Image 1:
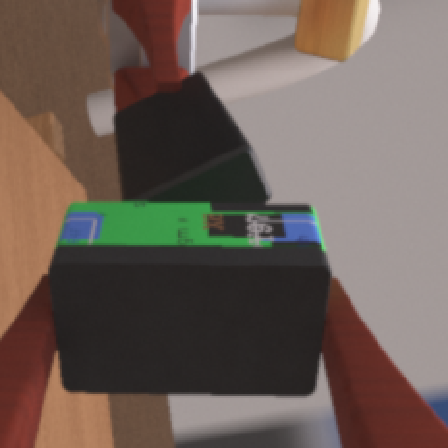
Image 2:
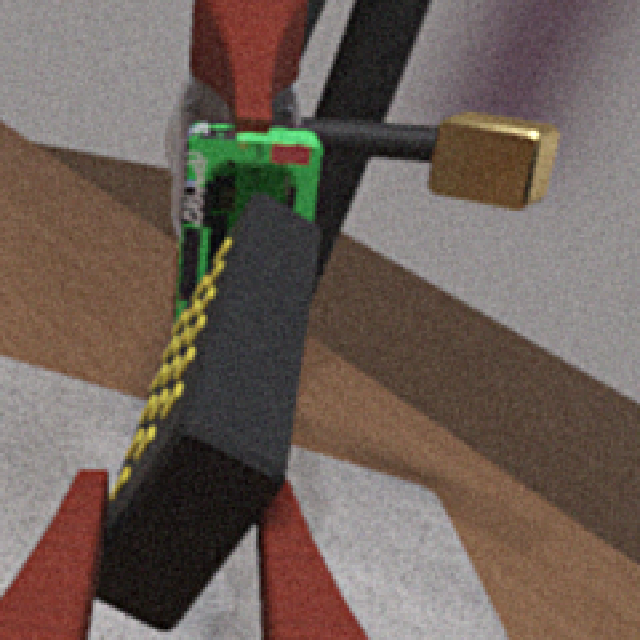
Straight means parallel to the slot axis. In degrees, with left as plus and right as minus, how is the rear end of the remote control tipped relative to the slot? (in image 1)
+7°
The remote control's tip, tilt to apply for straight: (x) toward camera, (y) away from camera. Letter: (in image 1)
y
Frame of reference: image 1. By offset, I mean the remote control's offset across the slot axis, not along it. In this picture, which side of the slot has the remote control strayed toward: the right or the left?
It has strayed toward the right.
